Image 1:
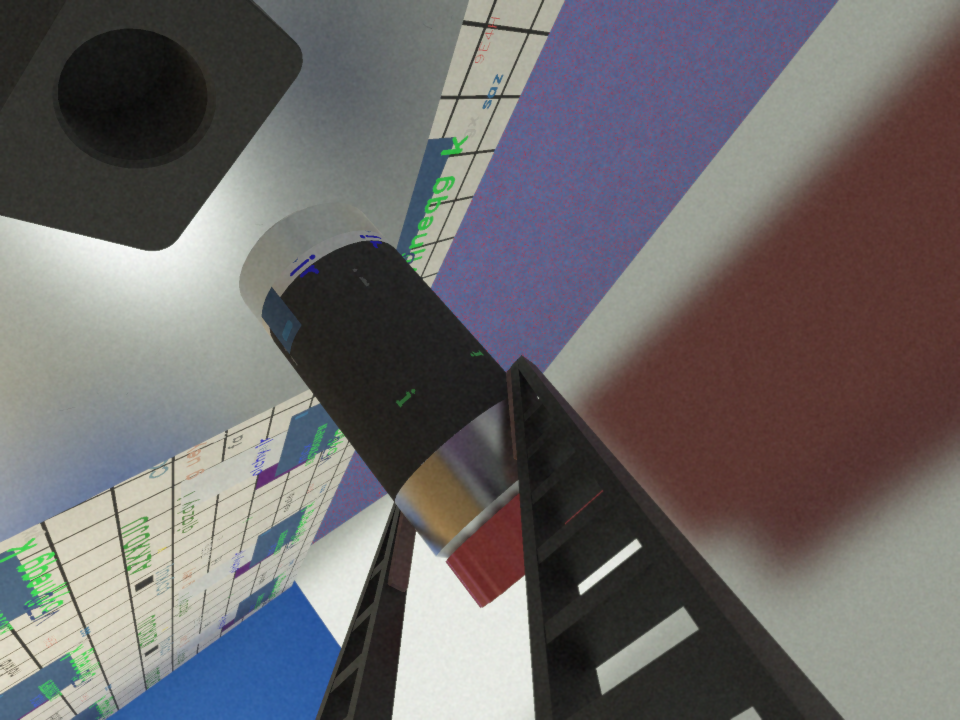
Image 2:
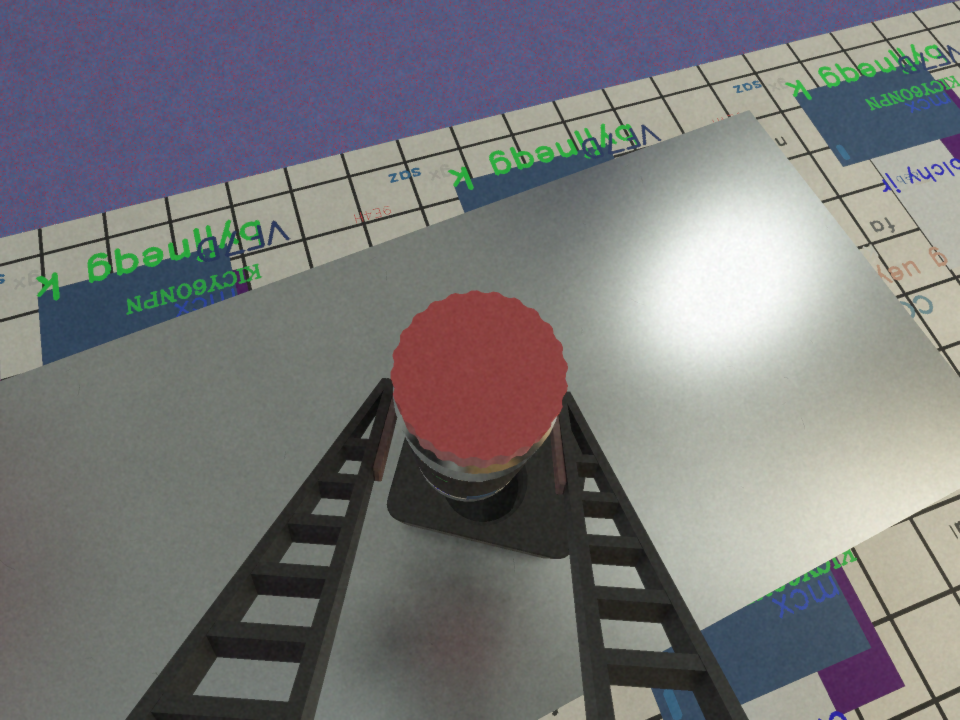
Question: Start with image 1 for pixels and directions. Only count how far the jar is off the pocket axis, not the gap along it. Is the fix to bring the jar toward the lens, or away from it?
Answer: Away from the lens, 4.5 mm.

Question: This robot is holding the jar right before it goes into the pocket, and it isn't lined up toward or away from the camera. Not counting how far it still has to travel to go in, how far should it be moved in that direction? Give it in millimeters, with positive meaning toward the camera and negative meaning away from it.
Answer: -4.5 mm

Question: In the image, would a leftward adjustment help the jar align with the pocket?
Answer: Yes

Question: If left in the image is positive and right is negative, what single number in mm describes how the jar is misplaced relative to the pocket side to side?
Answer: -6.9 mm

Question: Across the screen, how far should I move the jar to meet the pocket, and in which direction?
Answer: 6.9 mm to the left
